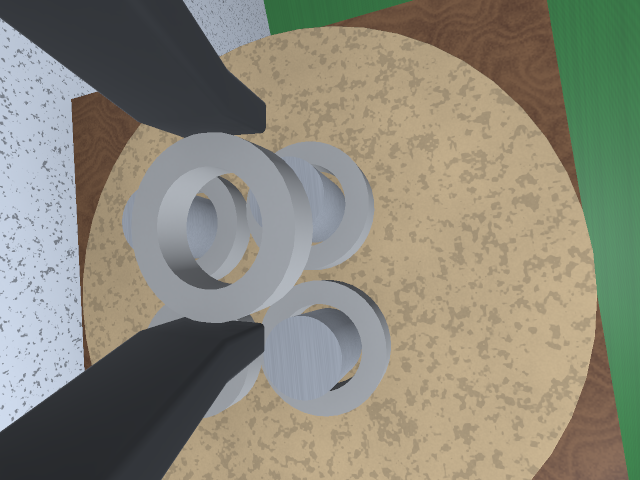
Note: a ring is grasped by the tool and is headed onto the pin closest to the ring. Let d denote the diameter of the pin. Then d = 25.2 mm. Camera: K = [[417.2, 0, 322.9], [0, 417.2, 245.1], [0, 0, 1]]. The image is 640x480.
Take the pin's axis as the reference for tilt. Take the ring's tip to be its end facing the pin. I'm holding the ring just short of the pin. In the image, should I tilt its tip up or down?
Down
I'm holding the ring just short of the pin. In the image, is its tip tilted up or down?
Up
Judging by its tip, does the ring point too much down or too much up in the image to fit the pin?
up
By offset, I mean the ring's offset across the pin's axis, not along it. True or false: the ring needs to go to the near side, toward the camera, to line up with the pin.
True
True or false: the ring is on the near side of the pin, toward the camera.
False
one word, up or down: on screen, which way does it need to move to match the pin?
up
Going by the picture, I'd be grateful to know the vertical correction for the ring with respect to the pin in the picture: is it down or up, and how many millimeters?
Up, 13.8 mm
